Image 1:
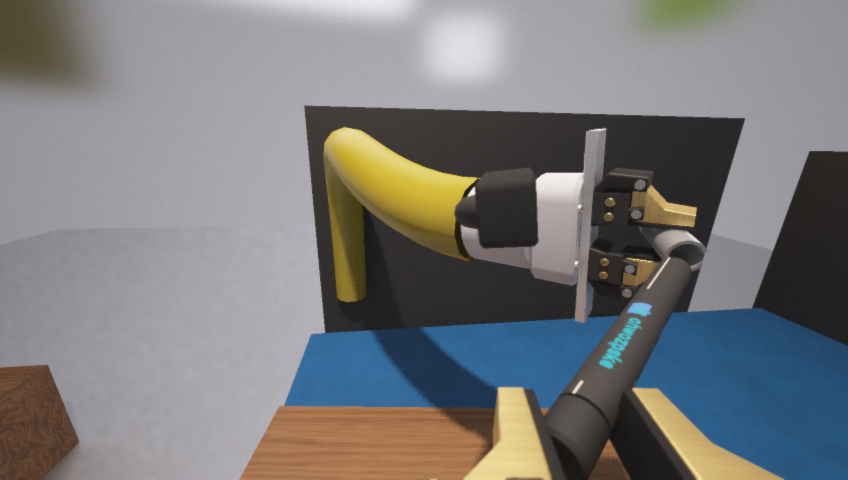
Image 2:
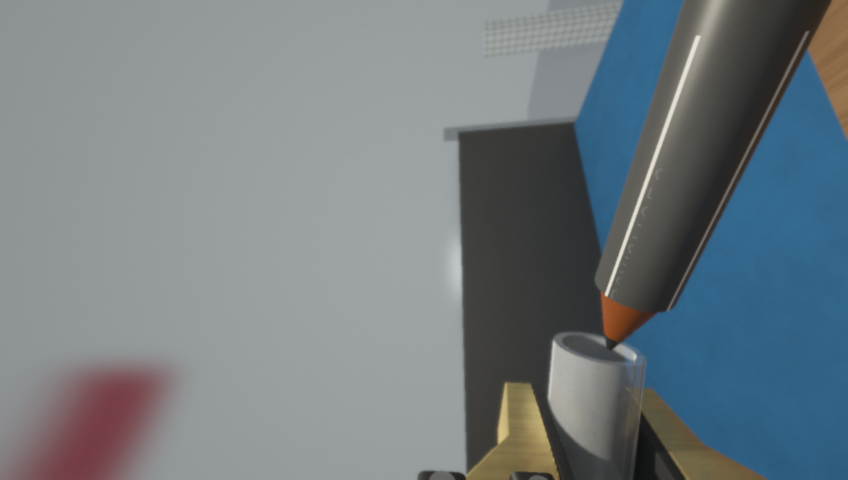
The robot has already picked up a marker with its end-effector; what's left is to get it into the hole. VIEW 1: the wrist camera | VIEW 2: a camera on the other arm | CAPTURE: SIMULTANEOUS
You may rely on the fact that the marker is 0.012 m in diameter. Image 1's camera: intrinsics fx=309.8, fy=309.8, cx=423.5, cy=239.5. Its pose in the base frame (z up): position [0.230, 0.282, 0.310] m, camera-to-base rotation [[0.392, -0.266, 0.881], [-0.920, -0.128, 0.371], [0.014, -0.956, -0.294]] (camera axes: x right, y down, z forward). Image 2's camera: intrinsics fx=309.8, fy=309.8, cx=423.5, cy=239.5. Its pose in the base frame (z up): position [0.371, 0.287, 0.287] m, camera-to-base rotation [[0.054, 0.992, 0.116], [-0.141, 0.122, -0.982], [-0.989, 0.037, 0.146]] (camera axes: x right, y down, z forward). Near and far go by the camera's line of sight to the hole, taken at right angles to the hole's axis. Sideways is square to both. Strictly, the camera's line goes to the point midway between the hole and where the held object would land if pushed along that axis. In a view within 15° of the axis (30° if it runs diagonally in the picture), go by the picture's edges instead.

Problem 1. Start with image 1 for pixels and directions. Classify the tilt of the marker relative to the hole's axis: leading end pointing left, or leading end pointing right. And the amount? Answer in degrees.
right, 18 degrees
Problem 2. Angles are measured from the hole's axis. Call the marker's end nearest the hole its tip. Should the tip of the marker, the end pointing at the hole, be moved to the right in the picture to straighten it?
No
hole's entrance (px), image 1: [686, 256]
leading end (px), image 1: [680, 259]
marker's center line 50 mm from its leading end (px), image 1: [653, 303]
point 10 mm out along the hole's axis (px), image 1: [695, 266]
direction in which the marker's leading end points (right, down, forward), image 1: [0.72, -0.27, 0.64]
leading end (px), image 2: [609, 347]
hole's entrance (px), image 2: [596, 347]
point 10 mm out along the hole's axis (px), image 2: [601, 298]
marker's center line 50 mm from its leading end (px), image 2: [733, 43]
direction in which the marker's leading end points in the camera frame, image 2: [0.02, 0.86, 0.51]
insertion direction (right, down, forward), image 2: [-0.06, 1.00, 0.07]
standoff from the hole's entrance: 0.9 mm
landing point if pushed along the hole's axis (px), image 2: [609, 352]
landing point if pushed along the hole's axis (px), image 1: [679, 259]
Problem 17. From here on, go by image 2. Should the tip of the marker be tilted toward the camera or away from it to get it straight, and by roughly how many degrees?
Toward the camera, 25°
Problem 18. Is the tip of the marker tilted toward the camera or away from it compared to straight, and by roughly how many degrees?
Away from the camera, 25°
